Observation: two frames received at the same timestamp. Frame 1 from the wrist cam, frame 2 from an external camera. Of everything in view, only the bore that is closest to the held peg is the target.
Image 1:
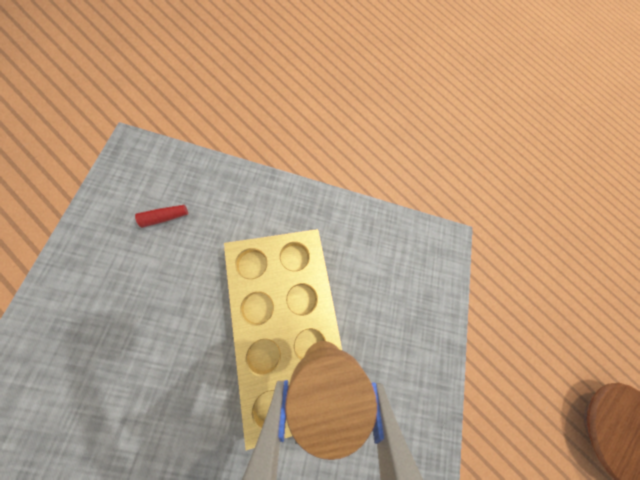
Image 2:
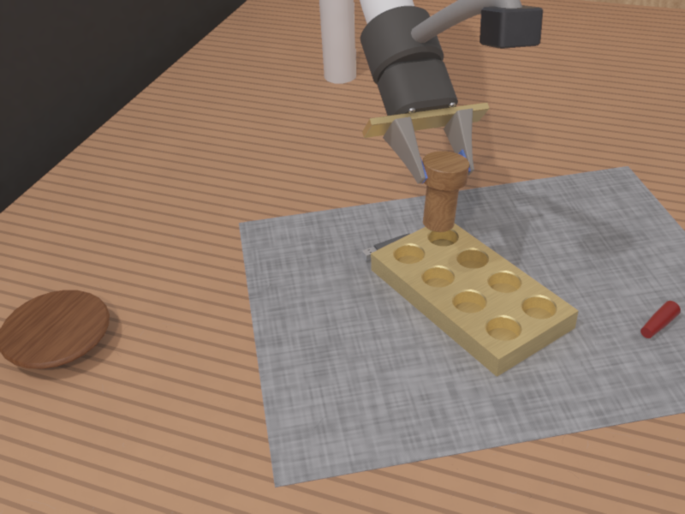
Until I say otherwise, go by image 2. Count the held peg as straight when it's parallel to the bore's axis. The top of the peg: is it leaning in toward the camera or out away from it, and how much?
Out away from the camera, 6 degrees

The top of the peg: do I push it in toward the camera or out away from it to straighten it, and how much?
In toward the camera, 6 degrees

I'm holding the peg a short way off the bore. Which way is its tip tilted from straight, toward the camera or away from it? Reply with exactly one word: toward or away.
toward

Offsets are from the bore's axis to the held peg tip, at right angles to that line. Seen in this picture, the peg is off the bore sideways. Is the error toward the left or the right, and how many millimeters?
Toward the left, 1.6 mm

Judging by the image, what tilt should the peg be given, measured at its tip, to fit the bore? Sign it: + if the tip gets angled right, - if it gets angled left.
4°
